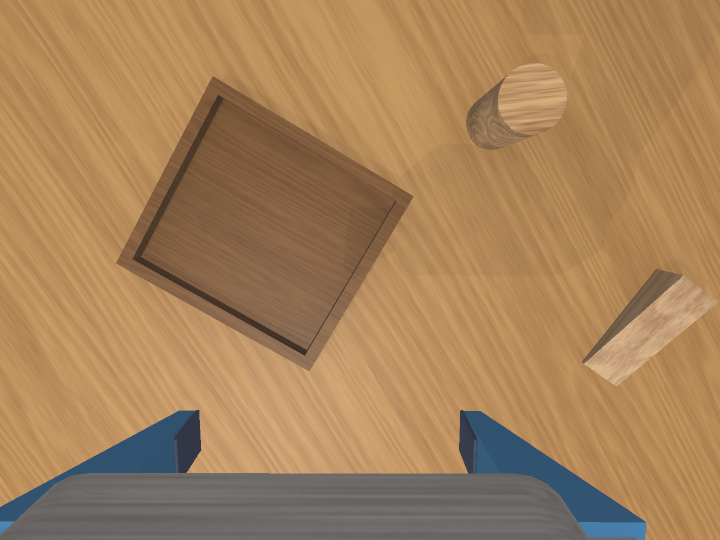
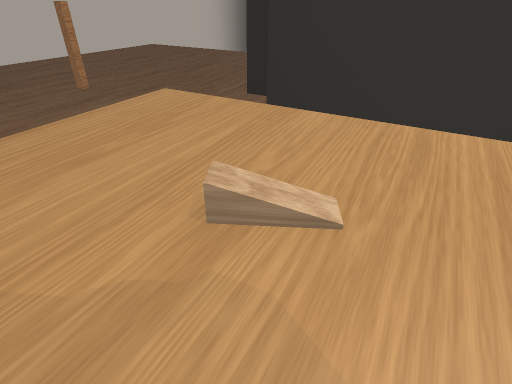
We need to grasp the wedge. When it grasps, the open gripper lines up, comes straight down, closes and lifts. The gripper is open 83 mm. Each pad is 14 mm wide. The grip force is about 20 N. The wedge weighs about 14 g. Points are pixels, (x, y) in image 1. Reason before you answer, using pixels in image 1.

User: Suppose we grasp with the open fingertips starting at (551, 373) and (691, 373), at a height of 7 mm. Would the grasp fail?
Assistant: Way in: clear.
The fingers overlap it by 2 mm from their tips.
They meet a corner or a slope.
That's too steep for friction to hold.
Answer: Yes.
